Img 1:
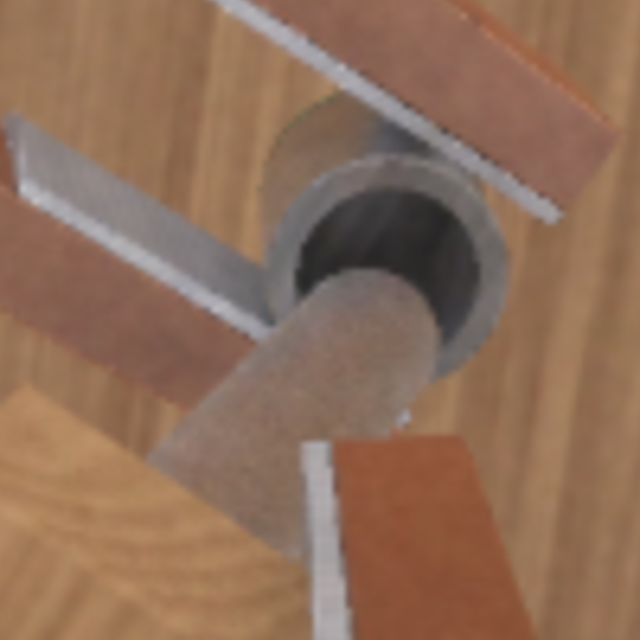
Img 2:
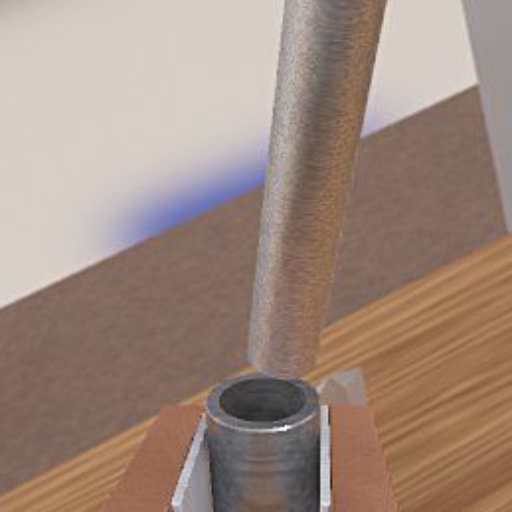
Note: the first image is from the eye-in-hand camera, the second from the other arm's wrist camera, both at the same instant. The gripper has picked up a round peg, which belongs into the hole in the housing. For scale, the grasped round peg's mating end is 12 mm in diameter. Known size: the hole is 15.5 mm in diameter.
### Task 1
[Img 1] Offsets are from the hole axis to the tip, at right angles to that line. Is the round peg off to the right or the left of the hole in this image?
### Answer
The left

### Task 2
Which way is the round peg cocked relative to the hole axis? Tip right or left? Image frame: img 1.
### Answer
Right

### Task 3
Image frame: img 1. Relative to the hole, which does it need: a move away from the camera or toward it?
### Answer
toward

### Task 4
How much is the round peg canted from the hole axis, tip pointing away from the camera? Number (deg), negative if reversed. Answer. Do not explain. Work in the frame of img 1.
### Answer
5

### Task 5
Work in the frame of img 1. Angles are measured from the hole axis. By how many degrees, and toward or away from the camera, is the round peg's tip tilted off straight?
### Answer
5 degrees, away from the camera.

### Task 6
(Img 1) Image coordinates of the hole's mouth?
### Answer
(387, 278)

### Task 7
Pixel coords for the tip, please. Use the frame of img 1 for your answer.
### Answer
(366, 340)

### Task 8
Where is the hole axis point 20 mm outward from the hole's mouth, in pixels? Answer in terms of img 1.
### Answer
(403, 346)

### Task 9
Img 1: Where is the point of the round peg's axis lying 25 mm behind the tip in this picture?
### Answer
(291, 428)

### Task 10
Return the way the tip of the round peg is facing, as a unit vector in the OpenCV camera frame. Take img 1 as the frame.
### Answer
[0.28, -0.38, 0.88]

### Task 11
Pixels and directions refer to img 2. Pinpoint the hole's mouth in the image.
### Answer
(262, 399)

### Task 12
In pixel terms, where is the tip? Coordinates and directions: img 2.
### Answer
(282, 355)

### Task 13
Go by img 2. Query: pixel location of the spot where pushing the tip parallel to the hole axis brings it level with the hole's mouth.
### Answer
(283, 399)

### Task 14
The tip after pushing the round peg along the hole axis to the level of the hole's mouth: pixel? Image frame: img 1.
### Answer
(361, 311)

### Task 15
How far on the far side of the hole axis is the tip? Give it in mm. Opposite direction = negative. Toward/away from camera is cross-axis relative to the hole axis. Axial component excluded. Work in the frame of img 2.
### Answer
0

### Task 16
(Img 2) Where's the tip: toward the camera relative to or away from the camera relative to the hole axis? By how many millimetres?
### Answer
0 mm
